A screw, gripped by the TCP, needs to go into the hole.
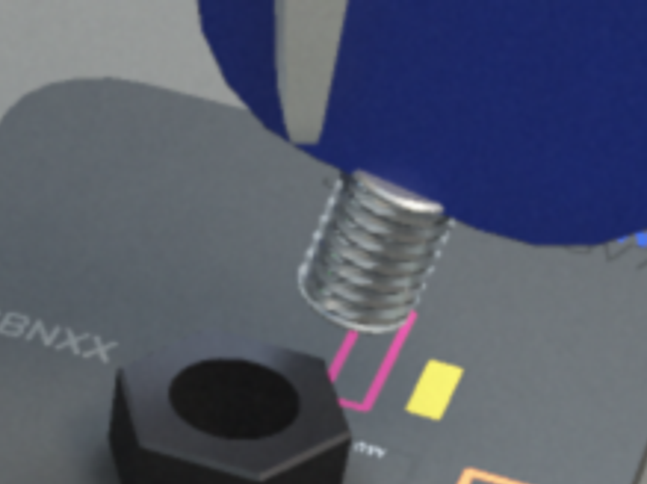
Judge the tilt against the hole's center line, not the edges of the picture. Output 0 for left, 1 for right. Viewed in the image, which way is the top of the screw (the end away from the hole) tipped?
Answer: 1
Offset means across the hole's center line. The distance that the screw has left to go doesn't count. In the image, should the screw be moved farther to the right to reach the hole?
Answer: No
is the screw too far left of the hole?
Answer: no
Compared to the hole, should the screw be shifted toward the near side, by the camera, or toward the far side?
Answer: Toward the near side, 8.1 mm.
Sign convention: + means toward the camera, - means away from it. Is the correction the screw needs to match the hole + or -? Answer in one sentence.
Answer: The correction is +.
